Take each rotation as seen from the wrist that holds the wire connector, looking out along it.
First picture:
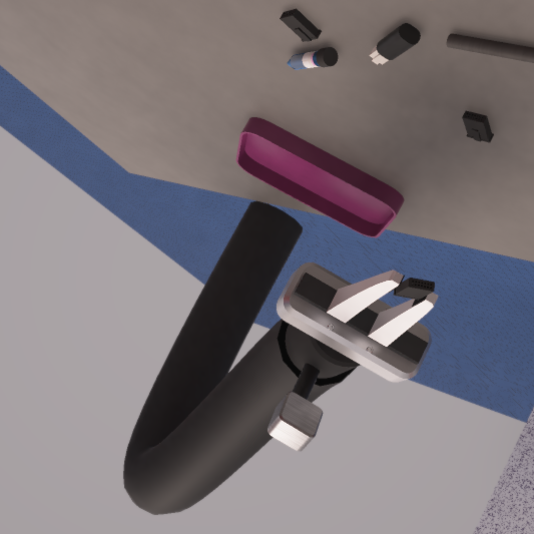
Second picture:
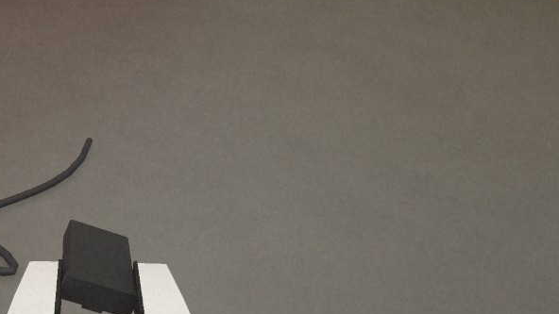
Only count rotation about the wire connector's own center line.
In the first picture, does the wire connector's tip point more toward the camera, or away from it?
Toward
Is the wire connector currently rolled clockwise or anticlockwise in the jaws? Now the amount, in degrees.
20 degrees clockwise
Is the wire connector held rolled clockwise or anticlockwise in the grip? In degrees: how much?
20 degrees clockwise
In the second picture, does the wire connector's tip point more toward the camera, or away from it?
Away
